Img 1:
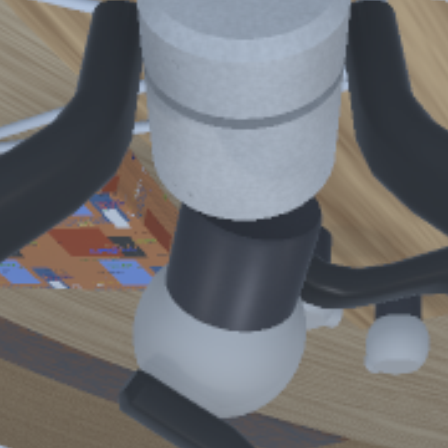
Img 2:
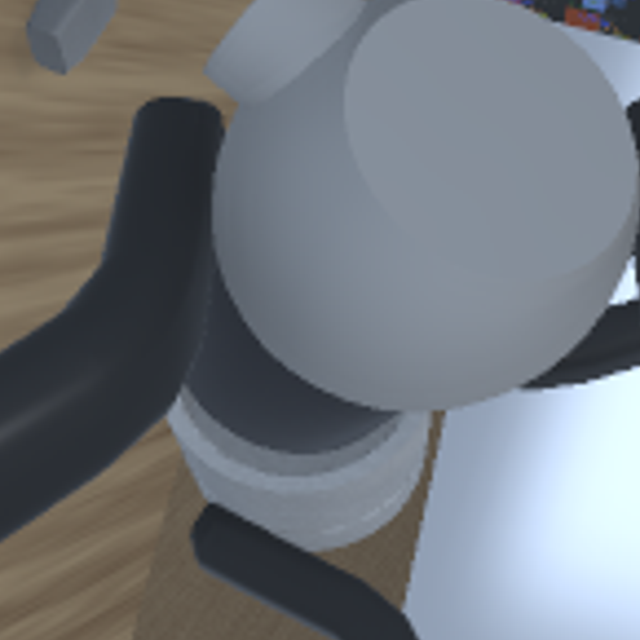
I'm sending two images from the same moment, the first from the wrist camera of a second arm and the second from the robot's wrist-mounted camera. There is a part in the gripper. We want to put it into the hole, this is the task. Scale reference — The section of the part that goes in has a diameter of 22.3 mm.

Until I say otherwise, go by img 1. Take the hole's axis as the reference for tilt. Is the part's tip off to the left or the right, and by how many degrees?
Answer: The right, 11.3°
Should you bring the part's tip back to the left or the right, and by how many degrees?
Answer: The left, 11.3°
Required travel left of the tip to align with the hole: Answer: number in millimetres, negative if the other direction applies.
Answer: +1.7
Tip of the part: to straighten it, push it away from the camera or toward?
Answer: Toward
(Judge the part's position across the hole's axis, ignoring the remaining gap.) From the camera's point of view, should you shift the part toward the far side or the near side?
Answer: The far side
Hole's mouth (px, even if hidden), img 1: (243, 147)
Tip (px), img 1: (254, 199)
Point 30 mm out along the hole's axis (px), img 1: (243, 258)
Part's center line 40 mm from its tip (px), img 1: (208, 371)
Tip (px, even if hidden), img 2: (287, 335)
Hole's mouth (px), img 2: (294, 356)
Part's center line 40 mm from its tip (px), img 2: (486, 140)
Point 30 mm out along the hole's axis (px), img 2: (277, 237)
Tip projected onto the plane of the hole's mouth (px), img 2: (293, 375)
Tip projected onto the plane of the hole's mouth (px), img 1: (255, 152)
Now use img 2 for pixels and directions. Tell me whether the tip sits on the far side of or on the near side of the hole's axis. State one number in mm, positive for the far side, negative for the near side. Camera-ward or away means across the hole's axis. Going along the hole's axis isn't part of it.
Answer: -1.9
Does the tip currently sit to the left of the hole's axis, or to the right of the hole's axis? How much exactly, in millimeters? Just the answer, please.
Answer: Left, 0.4 mm
